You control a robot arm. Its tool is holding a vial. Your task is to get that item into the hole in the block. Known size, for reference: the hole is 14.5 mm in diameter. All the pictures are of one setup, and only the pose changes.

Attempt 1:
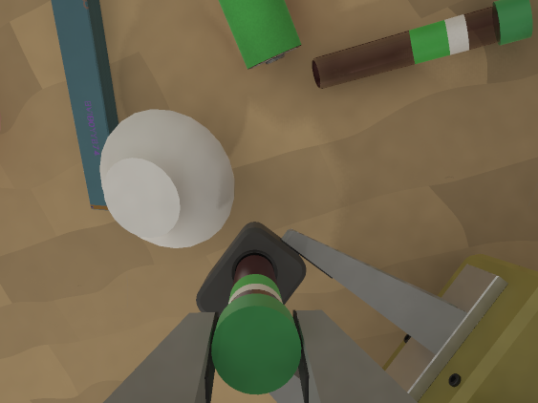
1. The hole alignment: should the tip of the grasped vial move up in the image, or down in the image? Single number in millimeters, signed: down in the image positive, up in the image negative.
0.0

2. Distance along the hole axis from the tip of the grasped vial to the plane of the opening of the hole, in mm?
Hard to tell when looking along the axis: about 0 to 10 mm. A look from the side would help.

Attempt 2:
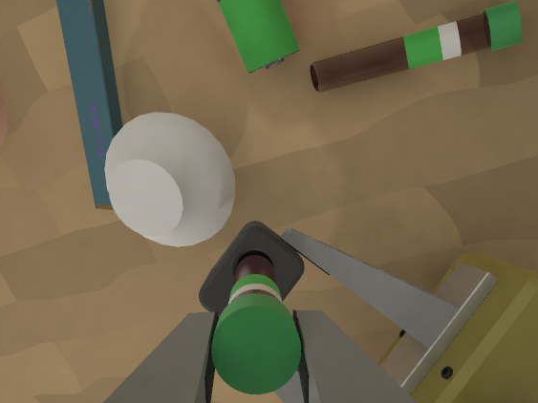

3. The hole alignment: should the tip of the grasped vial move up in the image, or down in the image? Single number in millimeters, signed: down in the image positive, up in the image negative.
0.0

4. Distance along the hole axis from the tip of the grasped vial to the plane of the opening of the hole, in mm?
Hard to tell when looking along the axis: about 0 to 18 mm. A look from the side would help.

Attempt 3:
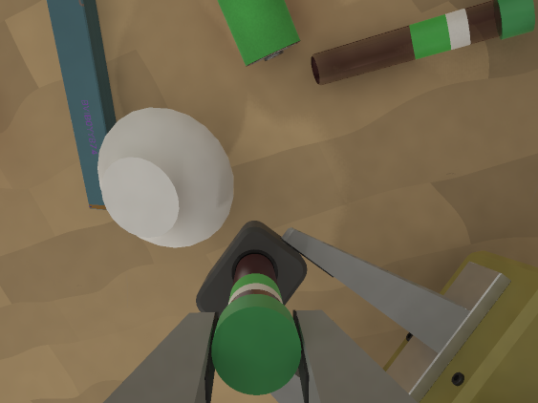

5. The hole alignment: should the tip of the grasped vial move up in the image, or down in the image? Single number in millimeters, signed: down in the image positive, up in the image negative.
0.1

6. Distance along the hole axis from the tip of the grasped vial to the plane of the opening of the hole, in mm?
Hard to tell when looking along the axis: about 0 to 8 mm. A look from the side would help.

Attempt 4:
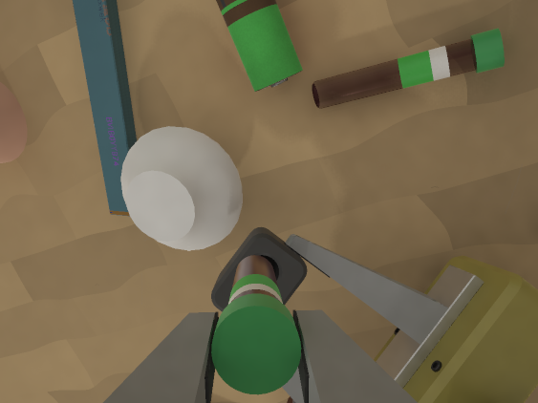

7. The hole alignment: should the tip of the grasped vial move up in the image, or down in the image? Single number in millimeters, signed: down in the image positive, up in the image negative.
4.2

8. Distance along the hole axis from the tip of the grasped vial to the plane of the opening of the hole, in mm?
Hard to tell when looking along the axis: about 16 to 37 mm. A look from the side would help.

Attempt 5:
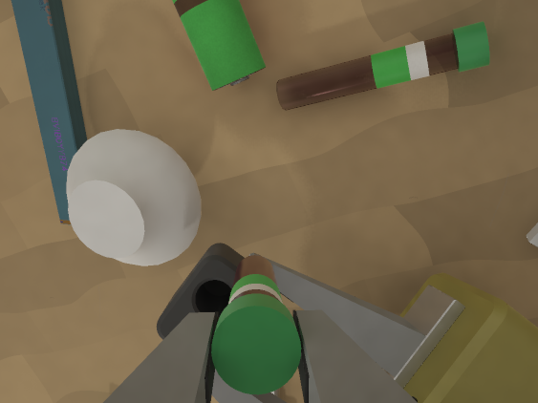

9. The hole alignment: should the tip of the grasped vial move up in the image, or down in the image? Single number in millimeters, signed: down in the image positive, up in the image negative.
10.2

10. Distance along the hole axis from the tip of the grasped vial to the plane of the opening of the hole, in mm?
Hard to tell when looking along the axis: about 0 to 12 mm. A look from the side would help.

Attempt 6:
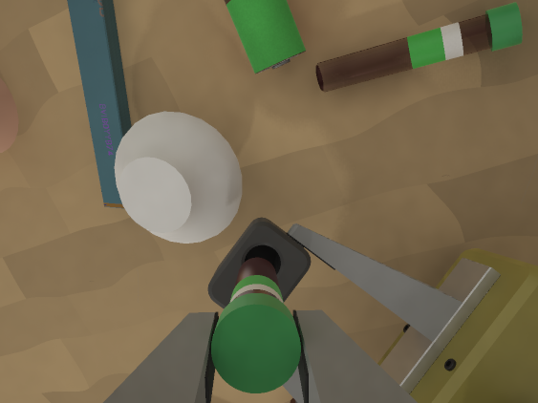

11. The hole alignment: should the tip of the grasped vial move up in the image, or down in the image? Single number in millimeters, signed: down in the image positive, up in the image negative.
-2.5

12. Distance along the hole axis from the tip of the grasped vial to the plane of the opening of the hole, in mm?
Hard to tell when looking along the axis: about 3 to 23 mm. A look from the side would help.

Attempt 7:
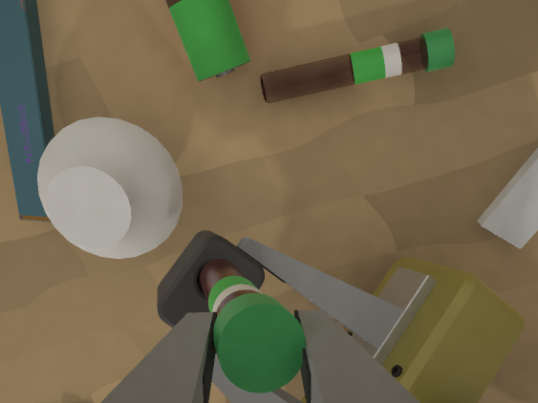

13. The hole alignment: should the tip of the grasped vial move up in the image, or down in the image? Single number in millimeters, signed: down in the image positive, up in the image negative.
2.2

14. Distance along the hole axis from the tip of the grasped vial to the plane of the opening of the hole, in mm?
Hard to tell when looking along the axis: about 0 to 16 mm. A look from the side would help.

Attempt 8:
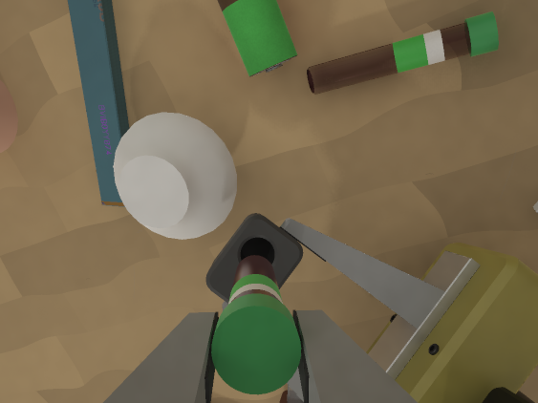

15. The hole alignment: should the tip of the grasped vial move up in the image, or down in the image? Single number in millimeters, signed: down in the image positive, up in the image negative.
-4.0

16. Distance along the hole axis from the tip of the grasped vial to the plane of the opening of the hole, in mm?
Hard to tell when looking along the axis: about 14 to 35 mm. A look from the side would help.
